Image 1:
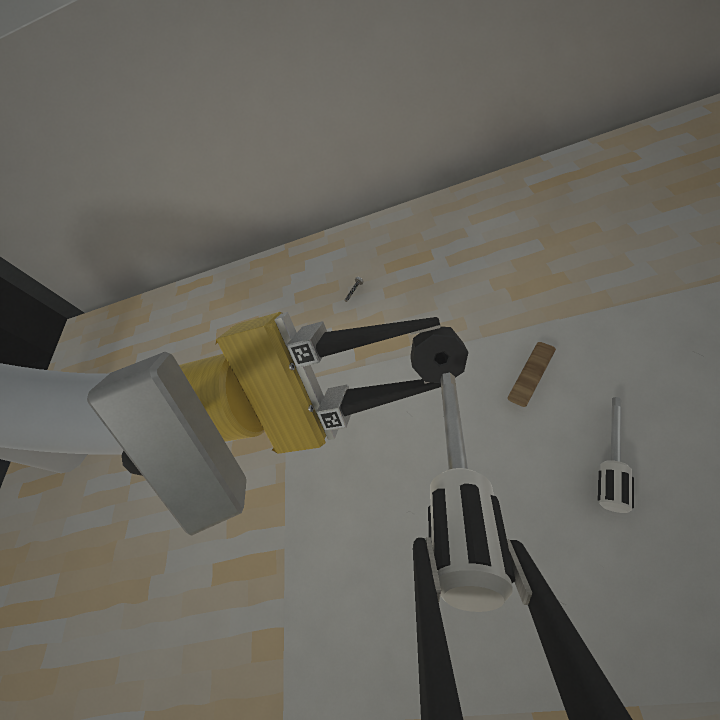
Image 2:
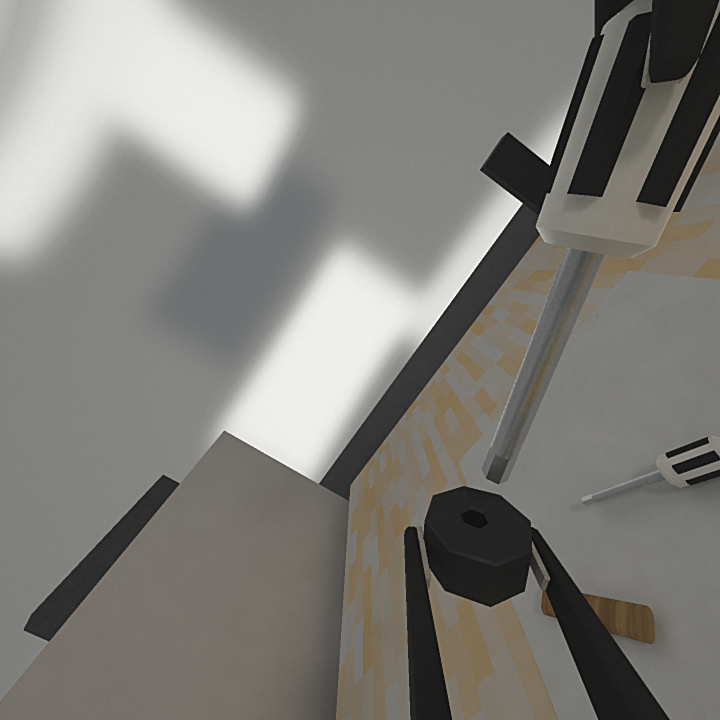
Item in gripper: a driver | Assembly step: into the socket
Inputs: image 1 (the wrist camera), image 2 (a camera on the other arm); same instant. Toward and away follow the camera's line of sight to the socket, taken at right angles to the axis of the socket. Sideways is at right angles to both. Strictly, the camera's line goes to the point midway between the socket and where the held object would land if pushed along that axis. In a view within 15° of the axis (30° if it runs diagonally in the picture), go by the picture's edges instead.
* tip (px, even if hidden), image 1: (447, 377)
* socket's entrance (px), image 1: (441, 359)
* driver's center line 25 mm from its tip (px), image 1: (451, 407)
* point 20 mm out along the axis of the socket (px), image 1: (447, 374)
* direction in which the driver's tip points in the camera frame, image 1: [0.13, -0.58, 0.81]
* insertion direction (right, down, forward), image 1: [0.06, -0.42, 0.90]
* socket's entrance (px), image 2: (474, 516)
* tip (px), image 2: (493, 475)
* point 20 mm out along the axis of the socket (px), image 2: (481, 463)
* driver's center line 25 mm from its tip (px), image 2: (521, 408)
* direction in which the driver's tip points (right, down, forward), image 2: [-0.15, 0.89, 0.42]
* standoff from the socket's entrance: 1.56 cm
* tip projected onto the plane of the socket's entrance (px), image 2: (488, 516)
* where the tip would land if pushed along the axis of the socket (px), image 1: (443, 365)
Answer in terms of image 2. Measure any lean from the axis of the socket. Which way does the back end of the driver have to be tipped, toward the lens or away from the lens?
Away from the lens
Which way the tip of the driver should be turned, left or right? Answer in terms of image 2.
It should be turned to the right.
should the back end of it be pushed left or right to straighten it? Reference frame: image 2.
left
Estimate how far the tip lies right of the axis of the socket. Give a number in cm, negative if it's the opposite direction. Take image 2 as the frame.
0.40
